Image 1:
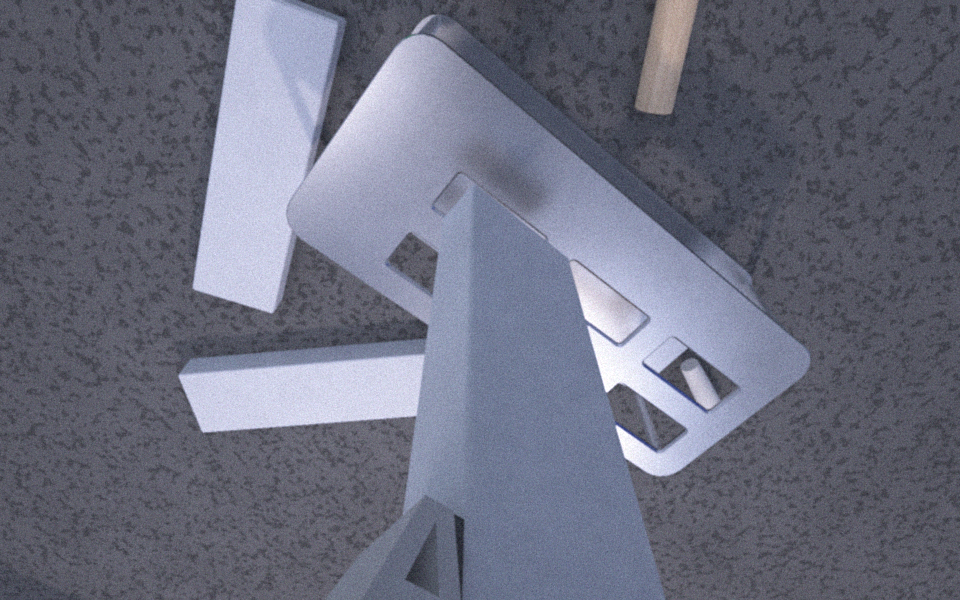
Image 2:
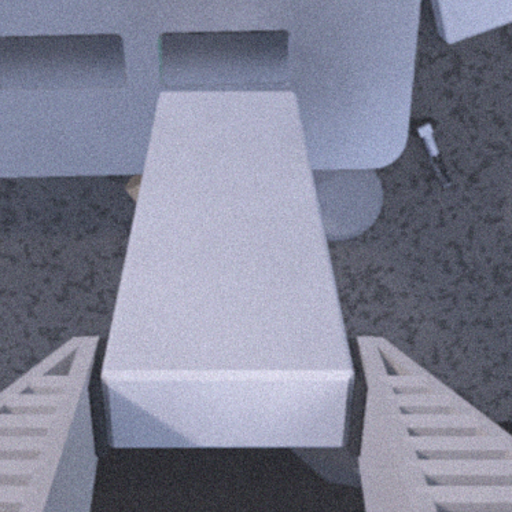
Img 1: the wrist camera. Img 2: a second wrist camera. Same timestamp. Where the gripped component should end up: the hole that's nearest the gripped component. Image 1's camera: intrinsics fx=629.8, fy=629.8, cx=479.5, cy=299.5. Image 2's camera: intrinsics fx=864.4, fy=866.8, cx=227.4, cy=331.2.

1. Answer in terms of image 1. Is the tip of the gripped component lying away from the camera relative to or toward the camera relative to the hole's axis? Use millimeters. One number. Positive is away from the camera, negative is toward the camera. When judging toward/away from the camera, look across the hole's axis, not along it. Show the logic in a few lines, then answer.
Image 1: tip at (506,239), hole at (490,223)
Image 2: tip at (227,116), hole at (225,60)
Let g be the gap along the axis, d the offset away from image 1's camera, and s the offset to the right in image 1
s ≈ 5.6 mm
In image 1 it looks 4.9 mm out along the axis: 0.38 g + 0.93 d - 0.03 s = 4.9
In image 2 it looks 16.6 mm out along the axis: 0.26 g - 0.76 d + 0.59 s = 16.6
Solving: g = 30.6 mm, d = -7.0 mm
Final answer: -7.0
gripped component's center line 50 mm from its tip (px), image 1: (513,316)
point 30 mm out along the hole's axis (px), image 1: (490,257)
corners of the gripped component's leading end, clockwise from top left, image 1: (474,186), (564,258), (536,287), (446,218)
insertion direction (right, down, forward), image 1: [0.02, -0.49, 0.87]
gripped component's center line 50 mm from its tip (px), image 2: (227,181)
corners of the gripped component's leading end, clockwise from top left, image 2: (163,94), (291,94), (290,138), (165,138)
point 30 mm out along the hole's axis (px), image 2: (226,87)
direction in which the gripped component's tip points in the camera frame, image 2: [0.00, -0.55, 0.84]
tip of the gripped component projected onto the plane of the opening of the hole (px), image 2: (226,87)
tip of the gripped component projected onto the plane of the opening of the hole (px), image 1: (505,206)

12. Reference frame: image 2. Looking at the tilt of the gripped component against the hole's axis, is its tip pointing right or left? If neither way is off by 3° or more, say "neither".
neither

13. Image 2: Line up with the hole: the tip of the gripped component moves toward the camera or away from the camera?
toward

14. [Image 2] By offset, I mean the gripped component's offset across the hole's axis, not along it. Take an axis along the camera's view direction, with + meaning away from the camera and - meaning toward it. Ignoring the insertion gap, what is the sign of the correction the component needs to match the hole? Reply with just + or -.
-
